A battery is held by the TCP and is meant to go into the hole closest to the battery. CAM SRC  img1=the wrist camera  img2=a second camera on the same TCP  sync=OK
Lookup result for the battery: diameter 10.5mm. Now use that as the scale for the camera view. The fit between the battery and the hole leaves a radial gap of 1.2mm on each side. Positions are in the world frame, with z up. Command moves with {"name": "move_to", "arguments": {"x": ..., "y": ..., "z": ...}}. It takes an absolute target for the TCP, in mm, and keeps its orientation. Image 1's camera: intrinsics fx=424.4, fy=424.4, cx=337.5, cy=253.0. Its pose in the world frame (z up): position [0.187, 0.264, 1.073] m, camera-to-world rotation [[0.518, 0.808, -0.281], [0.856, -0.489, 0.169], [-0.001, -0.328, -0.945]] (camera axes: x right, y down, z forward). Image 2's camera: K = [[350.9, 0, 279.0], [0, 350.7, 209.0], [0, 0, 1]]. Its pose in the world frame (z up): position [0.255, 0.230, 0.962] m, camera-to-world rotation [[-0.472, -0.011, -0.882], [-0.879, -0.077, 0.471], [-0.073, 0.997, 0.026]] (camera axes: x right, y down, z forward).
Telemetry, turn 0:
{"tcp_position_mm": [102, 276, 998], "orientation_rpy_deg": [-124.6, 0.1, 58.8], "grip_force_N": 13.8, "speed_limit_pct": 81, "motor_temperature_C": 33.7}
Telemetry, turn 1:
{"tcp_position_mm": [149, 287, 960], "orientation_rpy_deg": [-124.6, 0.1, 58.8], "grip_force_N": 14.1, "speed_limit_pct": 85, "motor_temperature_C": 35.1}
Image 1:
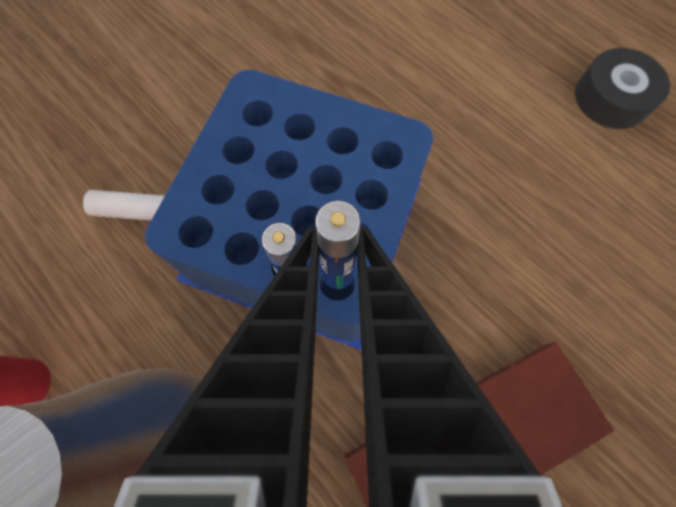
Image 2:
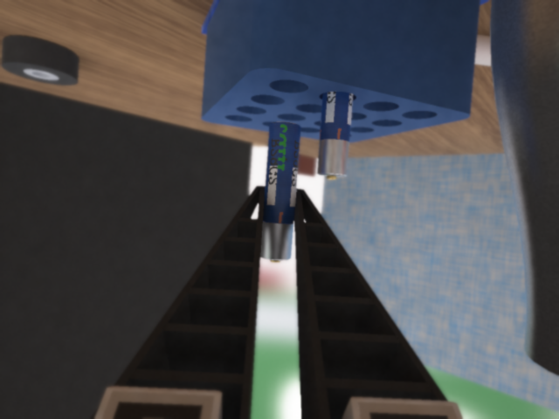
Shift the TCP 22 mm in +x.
{"name": "move_to", "arguments": {"x": 171, "y": 287, "z": 960}}
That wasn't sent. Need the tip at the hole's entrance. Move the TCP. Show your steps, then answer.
Now at [149, 287, 960]
Move by [0, 0, -13]
x: 149 + 0 = 149
y: 287 + 0 = 287
z: 960 - 13 = 947
Answer: {"name": "move_to", "arguments": {"x": 149, "y": 287, "z": 947}}
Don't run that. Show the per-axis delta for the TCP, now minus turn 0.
[47, 11, -38]
